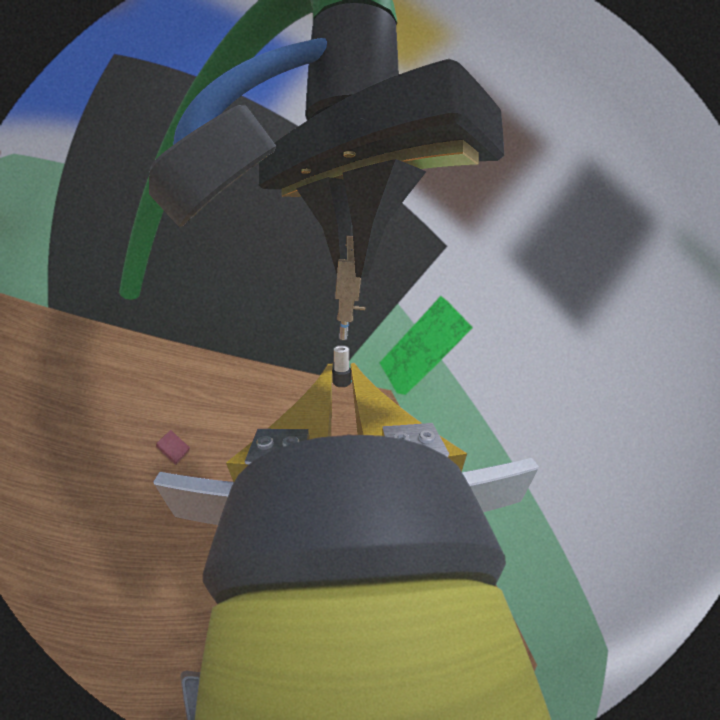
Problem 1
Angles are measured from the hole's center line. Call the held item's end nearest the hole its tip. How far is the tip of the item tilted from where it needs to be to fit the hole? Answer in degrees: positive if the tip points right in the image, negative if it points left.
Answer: -5°
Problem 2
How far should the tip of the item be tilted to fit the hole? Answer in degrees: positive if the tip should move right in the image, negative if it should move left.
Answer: +5°
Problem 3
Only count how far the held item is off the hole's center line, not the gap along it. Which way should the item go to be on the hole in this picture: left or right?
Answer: left
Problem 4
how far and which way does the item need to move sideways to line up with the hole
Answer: 1.3 mm left
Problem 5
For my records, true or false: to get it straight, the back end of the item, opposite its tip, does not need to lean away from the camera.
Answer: False
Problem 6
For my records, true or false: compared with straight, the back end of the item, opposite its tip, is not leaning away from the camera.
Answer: True
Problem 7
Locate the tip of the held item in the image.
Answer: x=343, y=338
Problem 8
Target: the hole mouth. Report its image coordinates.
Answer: x=341, y=348
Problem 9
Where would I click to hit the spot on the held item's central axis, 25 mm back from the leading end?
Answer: x=346, y=298
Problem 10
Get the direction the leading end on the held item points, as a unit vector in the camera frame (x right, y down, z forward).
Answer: [-0.11, 0.82, 0.56]
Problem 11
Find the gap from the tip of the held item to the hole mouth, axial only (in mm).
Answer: 6.9
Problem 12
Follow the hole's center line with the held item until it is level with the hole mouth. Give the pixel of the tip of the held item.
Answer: x=343, y=348
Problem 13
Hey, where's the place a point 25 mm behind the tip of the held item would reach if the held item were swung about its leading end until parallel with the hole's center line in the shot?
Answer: x=342, y=296
